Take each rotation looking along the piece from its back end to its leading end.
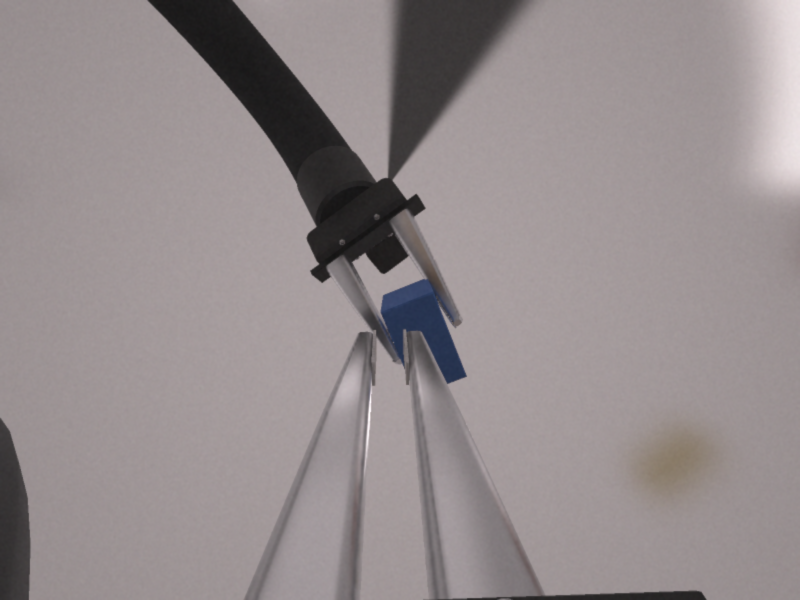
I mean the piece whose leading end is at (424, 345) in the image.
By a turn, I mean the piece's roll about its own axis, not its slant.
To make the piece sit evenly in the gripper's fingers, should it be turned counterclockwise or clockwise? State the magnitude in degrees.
13.3° clockwise
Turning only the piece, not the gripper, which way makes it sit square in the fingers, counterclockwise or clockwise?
Clockwise
